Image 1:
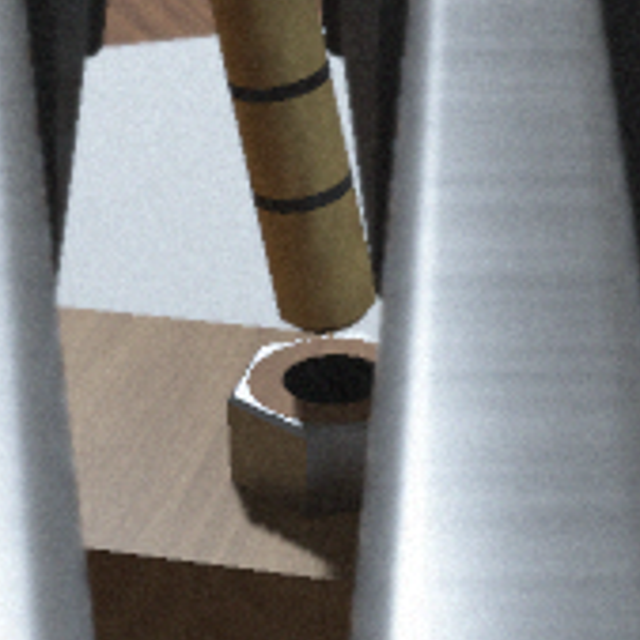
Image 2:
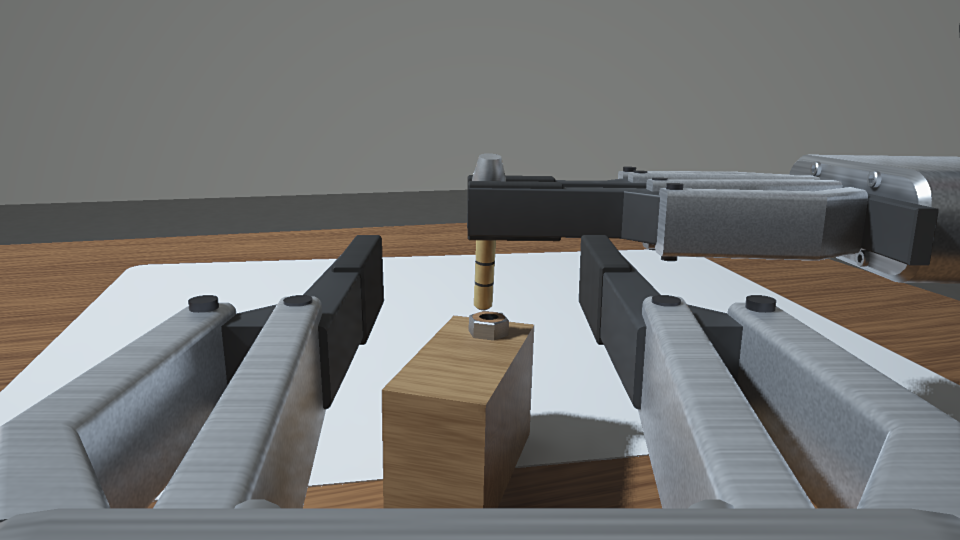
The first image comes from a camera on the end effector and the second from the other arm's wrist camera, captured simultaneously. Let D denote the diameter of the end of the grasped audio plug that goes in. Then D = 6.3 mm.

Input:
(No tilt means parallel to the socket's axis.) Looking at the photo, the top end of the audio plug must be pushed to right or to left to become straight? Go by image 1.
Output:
right
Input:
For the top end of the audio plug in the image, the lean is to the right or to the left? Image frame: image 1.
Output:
left
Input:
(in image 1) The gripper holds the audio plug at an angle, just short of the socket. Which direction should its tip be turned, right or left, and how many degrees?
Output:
Left, 9.1 degrees
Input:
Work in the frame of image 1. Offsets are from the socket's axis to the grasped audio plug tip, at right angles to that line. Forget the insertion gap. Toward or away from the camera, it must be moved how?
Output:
Toward the camera
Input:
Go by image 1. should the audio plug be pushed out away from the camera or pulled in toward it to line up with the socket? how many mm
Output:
pulled in toward the camera, 2 mm
